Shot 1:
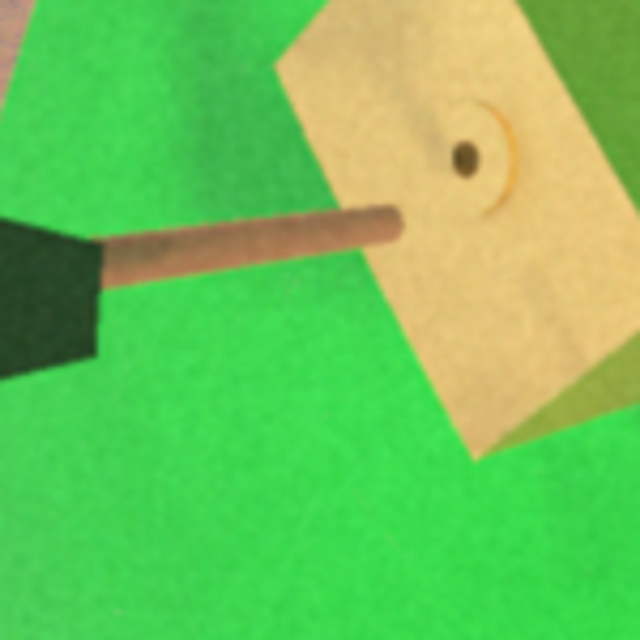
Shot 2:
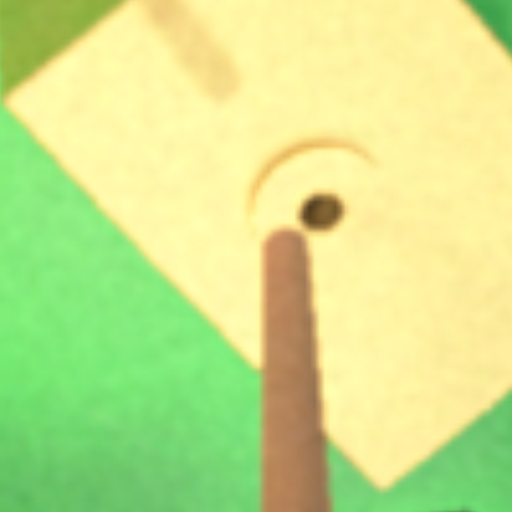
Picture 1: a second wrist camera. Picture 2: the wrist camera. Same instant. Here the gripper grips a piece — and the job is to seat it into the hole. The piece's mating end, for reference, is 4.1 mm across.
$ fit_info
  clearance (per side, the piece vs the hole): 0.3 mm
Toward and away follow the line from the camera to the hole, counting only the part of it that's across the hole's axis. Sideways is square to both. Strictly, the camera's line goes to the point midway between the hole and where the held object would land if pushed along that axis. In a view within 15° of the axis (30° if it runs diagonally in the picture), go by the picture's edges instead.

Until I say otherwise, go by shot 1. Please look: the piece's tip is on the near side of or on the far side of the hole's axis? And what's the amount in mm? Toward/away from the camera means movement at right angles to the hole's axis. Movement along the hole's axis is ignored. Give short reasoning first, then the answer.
Shot 1: tip at (389, 223), hole at (465, 159)
Shot 2: tip at (285, 247), hole at (321, 212)
Let g be the gap along the axis, d the offset away from shot 1's camera, and s the offset downward in shot 1
s ≈ 6.5 mm
In shot 1 it looks 8.4 mm out along the axis: 0.66 g + 0.75 d - 0.02 s = 8.4
In shot 2 it looks -4.1 mm across the axis (right is positive): 0.92 d + 0.39 s = -4.1
Solving: g = 21.1 mm, d = -7.2 mm
So: Near side, 7.2 mm
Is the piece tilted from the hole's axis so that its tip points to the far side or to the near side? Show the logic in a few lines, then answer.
If it were straight, the piece would be seen about 45° from end-on
It's seen about 35° from end-on
Its back end leans 45 - 35 = 10° to the near side, so its tip points to the far side
So: Far side
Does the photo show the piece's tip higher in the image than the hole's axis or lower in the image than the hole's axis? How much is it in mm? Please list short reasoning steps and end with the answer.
Tip at (389, 223), hole at (465, 159)
Gap along the axis ≈ 21.0 mm
Pushed straight in, it lands at (514, 210)
Its miss has a component of 54.5 px toward the bottom of the picture
Scale that way ≈ 8.41 px/mm
Offset = 54.5 / 8.41 = 6.5 mm
So: Lower, 6.5 mm
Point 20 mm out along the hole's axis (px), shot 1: (346, 165)
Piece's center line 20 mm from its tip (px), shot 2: (290, 352)
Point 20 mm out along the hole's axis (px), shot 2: (372, 290)
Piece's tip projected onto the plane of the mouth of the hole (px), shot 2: (242, 168)
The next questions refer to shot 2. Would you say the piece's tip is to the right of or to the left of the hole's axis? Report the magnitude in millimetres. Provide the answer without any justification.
Left, 4.3 mm
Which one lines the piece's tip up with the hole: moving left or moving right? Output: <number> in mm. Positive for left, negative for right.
-4.3
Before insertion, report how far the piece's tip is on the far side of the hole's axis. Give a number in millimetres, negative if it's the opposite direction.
-8.6
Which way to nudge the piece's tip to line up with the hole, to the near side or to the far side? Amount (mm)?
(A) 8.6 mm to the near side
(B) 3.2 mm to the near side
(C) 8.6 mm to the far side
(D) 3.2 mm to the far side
C
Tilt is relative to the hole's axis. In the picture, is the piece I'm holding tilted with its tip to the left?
No
